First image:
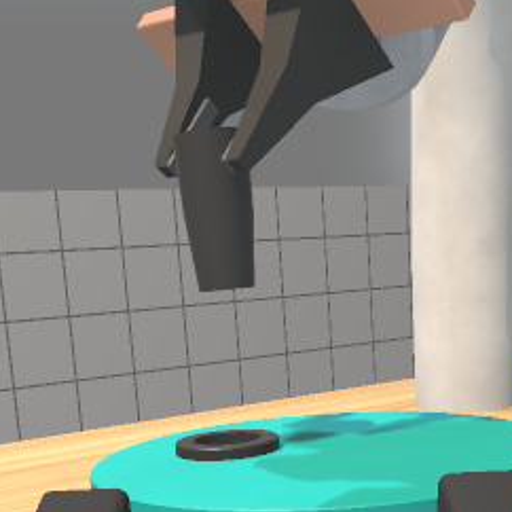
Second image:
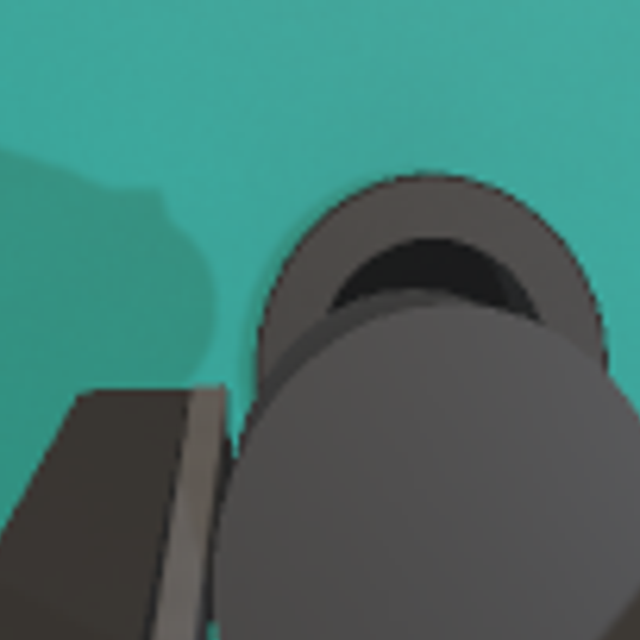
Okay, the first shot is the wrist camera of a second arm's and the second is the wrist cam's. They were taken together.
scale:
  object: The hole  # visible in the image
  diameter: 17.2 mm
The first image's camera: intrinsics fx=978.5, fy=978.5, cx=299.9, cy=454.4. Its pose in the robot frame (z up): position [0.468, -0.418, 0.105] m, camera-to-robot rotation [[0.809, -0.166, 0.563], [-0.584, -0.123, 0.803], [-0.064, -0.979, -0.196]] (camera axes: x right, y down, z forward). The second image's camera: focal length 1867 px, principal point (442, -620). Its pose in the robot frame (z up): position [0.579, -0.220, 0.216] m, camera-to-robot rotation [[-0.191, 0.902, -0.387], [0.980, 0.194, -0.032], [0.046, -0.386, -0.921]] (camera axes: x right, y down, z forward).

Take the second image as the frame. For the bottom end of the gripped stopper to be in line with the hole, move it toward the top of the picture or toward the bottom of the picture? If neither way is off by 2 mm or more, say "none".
none
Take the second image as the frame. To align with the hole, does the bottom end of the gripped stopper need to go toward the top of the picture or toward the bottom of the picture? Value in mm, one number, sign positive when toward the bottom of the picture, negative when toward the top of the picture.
-0.1
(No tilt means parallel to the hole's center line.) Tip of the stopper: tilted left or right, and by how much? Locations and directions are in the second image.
Left by 3°
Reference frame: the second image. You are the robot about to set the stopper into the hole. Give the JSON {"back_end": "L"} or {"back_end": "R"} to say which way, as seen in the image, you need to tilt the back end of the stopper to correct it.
{"back_end": "L"}
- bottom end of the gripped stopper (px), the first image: (227, 289)
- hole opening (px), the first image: (227, 438)
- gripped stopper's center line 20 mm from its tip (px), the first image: (217, 203)
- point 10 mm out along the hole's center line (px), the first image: (224, 398)
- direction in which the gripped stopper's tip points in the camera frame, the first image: [0.10, 0.98, 0.16]
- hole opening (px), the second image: (432, 367)
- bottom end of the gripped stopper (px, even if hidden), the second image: (384, 436)
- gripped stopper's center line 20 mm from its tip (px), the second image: (415, 497)
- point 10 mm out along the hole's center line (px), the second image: (438, 382)
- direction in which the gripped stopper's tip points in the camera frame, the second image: [-0.10, 0.38, 0.92]
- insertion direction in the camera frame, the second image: [-0.05, 0.39, 0.92]
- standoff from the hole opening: 36.5 mm
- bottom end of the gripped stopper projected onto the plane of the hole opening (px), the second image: (375, 368)
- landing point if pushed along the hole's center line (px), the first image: (238, 439)
